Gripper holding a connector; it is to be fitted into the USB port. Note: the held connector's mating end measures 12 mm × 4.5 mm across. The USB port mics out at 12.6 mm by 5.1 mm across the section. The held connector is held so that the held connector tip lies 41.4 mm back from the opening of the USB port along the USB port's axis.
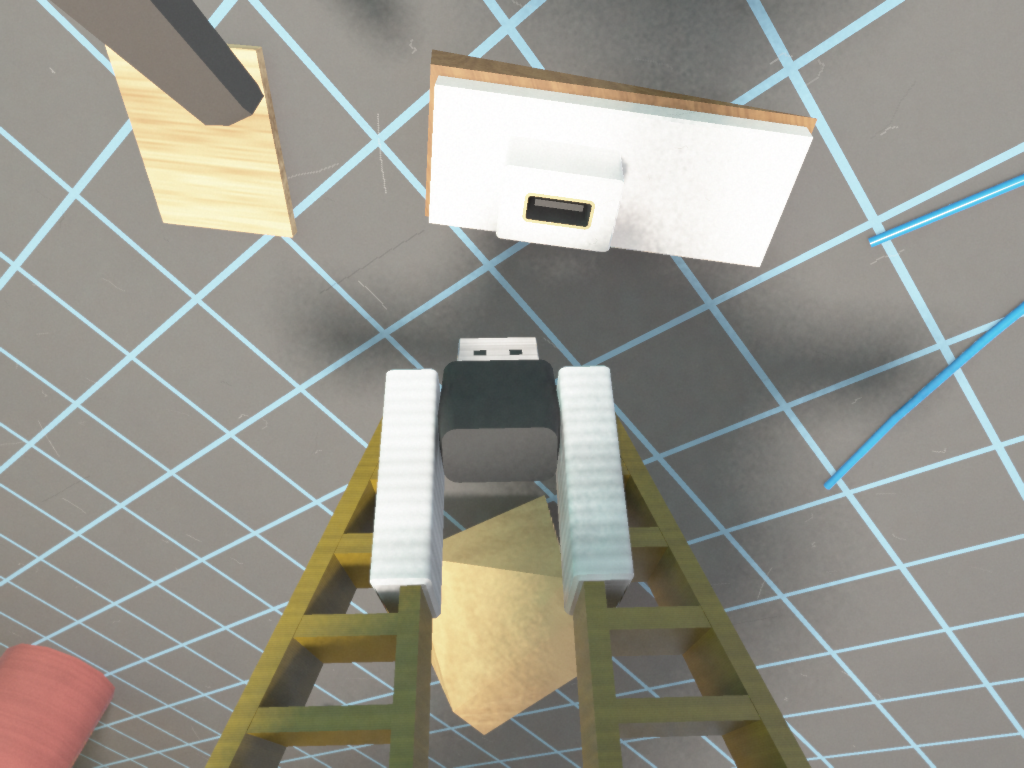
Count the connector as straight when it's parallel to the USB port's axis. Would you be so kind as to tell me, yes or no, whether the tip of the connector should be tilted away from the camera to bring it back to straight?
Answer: No
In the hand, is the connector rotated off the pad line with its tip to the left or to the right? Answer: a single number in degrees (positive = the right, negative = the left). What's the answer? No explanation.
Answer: 0.0
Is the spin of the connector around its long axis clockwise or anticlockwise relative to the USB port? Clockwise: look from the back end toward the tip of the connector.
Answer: Anticlockwise
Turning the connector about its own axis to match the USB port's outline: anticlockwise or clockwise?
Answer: Clockwise
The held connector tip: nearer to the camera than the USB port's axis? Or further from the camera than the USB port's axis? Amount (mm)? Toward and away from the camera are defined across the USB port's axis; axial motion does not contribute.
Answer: 2.7 mm further
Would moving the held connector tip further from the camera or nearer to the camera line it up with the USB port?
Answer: Nearer
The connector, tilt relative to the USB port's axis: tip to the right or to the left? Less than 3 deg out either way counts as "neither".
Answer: Left
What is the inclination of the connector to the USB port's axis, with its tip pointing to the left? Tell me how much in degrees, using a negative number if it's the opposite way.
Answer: 4.2
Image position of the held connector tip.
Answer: x=497, y=350
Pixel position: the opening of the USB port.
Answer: x=558, y=211
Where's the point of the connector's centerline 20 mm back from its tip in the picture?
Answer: x=499, y=413
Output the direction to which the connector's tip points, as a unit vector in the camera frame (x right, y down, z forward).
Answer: [-0.02, -0.46, 0.89]
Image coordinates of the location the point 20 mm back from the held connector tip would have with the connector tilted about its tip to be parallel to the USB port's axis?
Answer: x=486, y=443
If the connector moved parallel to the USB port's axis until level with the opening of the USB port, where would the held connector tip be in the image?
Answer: x=513, y=220
